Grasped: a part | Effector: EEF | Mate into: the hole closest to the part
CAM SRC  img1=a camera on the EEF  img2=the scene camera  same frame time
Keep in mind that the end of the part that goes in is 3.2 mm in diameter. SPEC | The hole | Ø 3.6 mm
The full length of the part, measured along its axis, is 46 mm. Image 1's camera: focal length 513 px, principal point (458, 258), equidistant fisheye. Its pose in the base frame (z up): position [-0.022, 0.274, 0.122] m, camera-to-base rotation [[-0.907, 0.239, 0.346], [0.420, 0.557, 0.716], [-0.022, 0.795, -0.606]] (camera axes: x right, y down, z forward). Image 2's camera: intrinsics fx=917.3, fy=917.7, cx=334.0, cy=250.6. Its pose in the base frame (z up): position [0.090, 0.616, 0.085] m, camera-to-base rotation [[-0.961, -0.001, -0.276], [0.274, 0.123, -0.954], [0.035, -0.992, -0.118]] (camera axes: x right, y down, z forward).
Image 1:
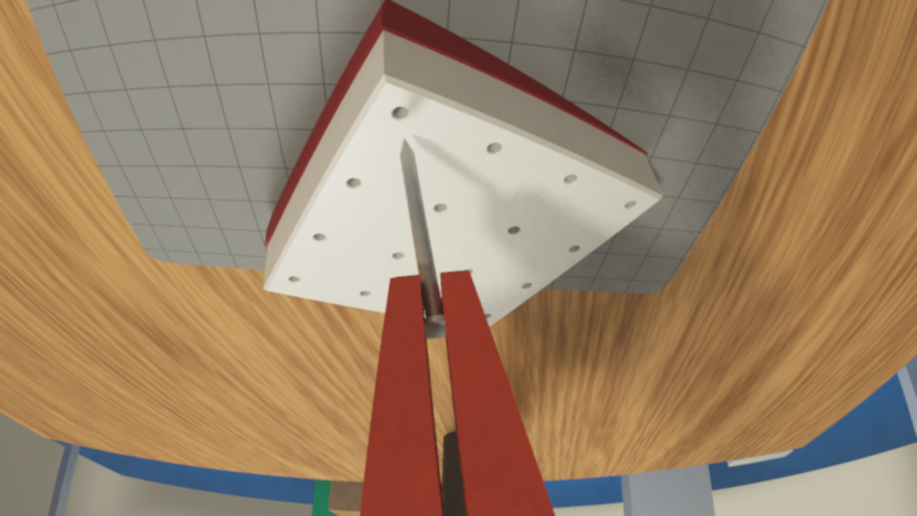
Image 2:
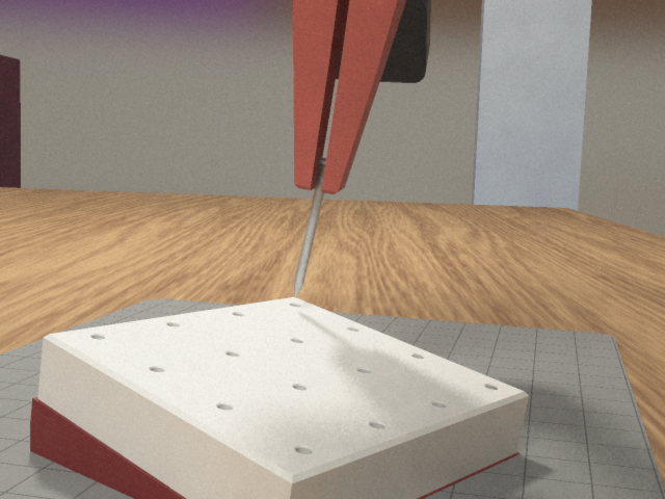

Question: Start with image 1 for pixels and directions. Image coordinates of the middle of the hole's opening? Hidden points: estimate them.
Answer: (400, 113)
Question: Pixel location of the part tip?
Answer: (404, 139)
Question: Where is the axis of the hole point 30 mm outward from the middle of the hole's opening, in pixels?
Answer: (407, 223)
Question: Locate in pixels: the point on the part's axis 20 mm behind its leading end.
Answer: (416, 210)
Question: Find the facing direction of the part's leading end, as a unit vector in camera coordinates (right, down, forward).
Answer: [-0.18, -0.83, 0.53]
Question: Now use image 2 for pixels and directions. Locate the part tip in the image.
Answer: (295, 297)
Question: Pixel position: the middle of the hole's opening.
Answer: (295, 304)
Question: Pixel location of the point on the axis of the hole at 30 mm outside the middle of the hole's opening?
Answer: (309, 215)
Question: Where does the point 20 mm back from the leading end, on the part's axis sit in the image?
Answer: (308, 238)
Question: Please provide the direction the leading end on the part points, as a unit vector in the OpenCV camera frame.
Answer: [-0.22, 0.95, 0.23]
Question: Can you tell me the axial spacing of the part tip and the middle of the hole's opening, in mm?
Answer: 3.7 mm
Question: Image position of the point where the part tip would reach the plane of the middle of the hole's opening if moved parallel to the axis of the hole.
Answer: (293, 308)
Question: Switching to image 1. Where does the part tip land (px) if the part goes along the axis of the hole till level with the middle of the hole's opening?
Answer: (403, 128)
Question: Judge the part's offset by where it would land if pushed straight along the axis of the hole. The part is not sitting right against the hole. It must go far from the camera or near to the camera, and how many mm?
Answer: Near to the camera, by 4.4 mm.
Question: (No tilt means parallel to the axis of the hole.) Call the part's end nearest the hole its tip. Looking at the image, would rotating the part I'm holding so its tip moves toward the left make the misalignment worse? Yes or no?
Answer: Yes
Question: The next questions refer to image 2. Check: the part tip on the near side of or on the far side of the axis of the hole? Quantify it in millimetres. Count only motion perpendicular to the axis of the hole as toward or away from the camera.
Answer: near side, 4.5 mm
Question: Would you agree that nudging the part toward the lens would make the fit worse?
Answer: Yes
